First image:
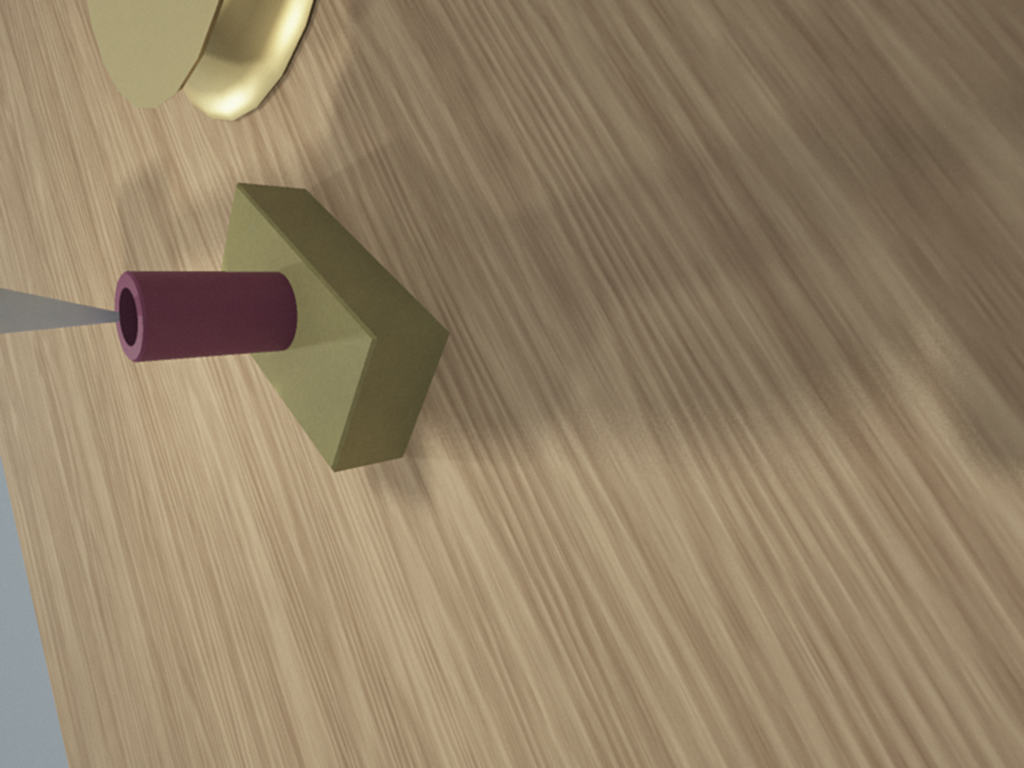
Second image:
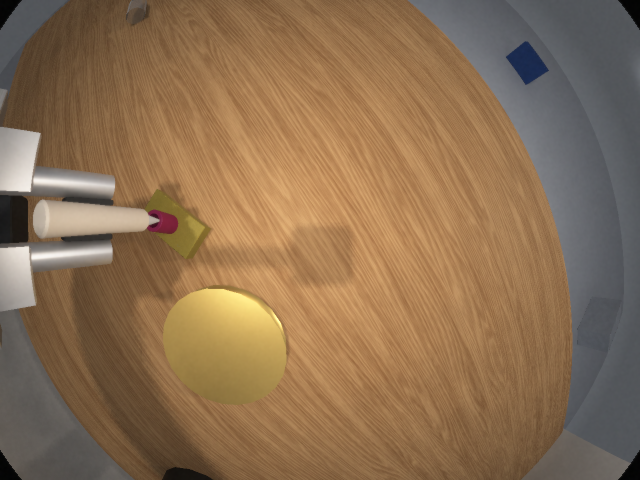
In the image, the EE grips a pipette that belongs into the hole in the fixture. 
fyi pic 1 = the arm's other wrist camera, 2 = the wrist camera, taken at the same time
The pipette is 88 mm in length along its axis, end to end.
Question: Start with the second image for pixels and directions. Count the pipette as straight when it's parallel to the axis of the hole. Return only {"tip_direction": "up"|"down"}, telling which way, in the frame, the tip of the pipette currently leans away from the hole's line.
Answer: {"tip_direction": "up"}
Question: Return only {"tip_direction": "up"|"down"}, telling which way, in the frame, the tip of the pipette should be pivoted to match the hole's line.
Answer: {"tip_direction": "down"}
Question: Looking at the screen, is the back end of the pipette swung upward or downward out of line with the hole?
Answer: downward
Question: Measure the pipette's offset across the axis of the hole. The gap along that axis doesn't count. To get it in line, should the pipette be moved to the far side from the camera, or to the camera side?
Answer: To the far side from the camera, 4.3 mm.
